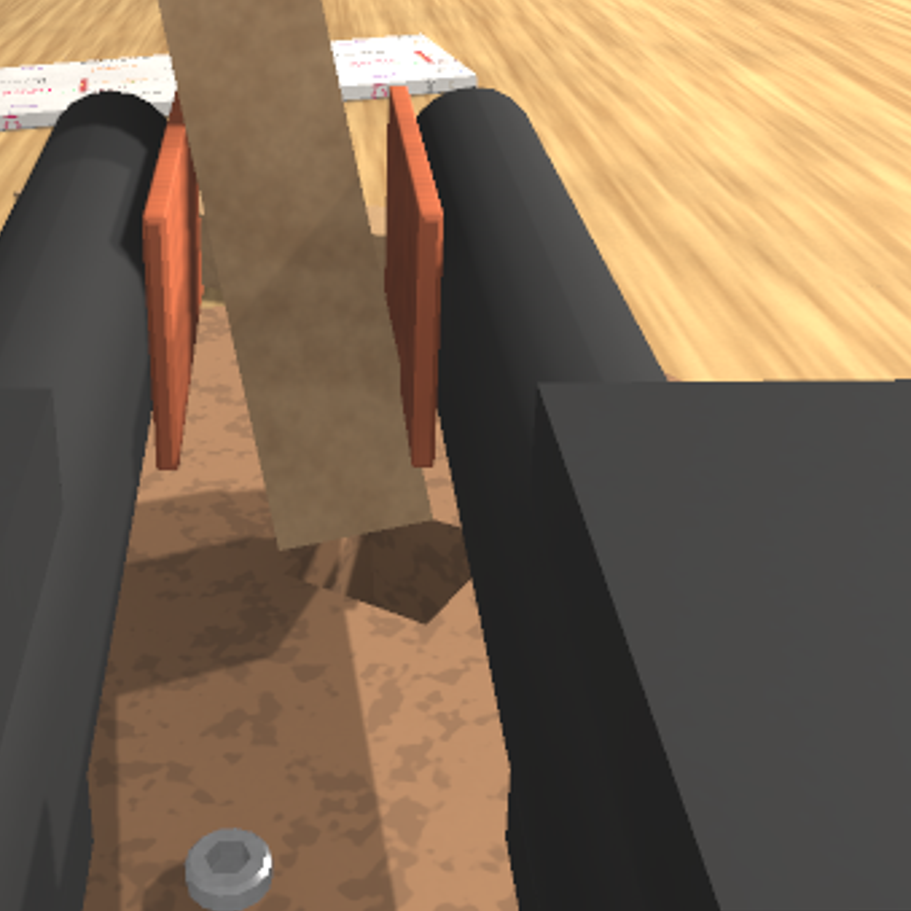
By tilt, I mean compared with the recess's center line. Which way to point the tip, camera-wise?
Away from the camera.
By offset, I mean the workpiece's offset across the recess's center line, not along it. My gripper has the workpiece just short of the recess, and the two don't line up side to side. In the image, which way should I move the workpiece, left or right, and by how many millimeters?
Right, 4 mm
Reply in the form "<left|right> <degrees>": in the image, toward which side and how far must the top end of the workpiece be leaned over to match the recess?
right 10
